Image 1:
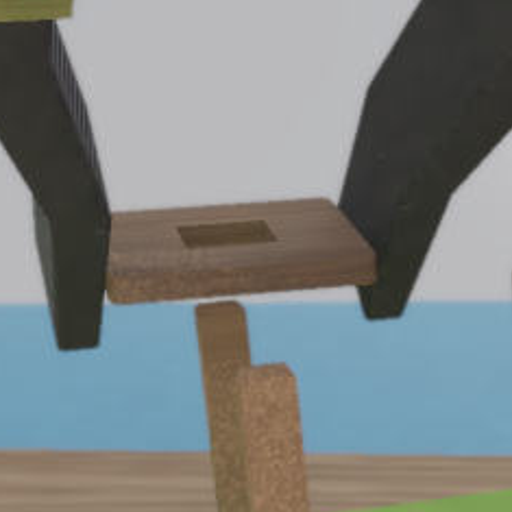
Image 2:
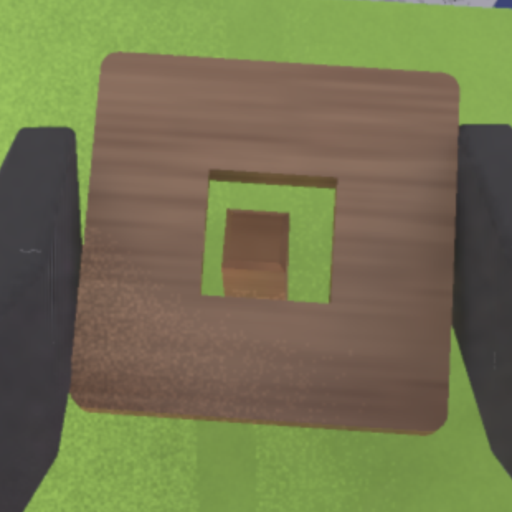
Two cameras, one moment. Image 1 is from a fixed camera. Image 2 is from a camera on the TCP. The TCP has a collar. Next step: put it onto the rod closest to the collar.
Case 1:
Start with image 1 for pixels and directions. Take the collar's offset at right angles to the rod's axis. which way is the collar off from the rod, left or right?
right
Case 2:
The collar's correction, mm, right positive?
-2.0 mm
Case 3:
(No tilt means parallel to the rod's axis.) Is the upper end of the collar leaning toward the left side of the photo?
No
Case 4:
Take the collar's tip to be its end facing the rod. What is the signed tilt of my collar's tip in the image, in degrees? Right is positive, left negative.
-3°
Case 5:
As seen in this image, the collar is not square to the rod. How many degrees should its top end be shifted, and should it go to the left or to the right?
3 degrees, to the left
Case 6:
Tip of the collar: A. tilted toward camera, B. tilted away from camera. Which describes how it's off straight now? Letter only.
B
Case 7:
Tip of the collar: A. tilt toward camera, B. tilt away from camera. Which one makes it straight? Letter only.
A
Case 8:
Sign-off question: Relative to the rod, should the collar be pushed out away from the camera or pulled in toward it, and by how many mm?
Out away from the camera, 3.1 mm
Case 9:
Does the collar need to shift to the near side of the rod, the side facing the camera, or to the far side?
far
